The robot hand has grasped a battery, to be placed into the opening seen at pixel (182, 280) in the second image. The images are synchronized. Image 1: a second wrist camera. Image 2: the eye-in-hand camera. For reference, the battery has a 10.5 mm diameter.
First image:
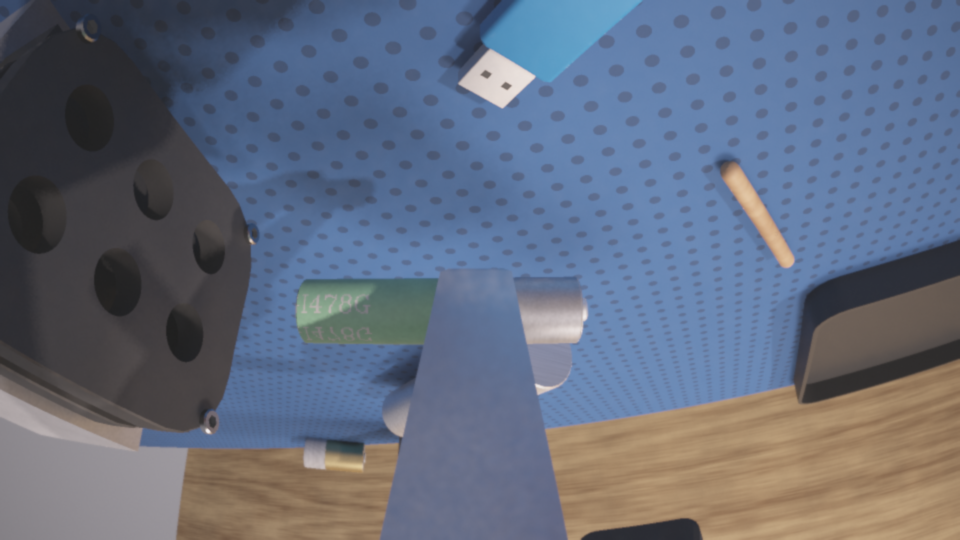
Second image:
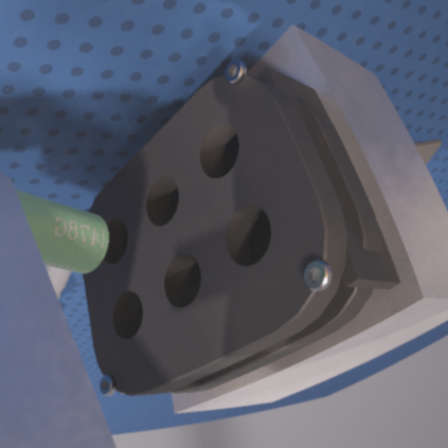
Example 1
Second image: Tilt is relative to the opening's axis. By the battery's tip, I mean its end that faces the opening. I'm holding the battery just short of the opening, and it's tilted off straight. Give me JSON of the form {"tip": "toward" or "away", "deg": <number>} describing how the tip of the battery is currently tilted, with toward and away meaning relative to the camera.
{"tip": "away", "deg": 8}
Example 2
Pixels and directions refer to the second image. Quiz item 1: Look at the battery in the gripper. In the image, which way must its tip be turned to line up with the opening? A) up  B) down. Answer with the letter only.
A
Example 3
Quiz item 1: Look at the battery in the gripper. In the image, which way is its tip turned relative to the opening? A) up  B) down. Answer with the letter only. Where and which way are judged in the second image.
B
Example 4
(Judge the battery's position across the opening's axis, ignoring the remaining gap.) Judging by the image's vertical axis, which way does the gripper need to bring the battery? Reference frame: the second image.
Down
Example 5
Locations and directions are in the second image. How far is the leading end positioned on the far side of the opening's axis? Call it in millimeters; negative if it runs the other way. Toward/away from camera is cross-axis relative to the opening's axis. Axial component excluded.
-11.5
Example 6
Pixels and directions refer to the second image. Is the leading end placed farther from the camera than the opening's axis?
no
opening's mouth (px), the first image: [118, 282]
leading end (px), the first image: [305, 311]
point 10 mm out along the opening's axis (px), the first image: [156, 277]
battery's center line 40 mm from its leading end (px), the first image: [552, 310]
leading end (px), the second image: [89, 244]
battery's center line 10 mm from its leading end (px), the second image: [44, 232]
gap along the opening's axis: 33.8 mm
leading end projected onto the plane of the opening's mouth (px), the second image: [221, 261]
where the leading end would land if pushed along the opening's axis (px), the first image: [157, 320]
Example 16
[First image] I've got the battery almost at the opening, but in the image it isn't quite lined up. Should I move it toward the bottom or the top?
top
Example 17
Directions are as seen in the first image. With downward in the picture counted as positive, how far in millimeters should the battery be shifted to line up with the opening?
-7.7 mm
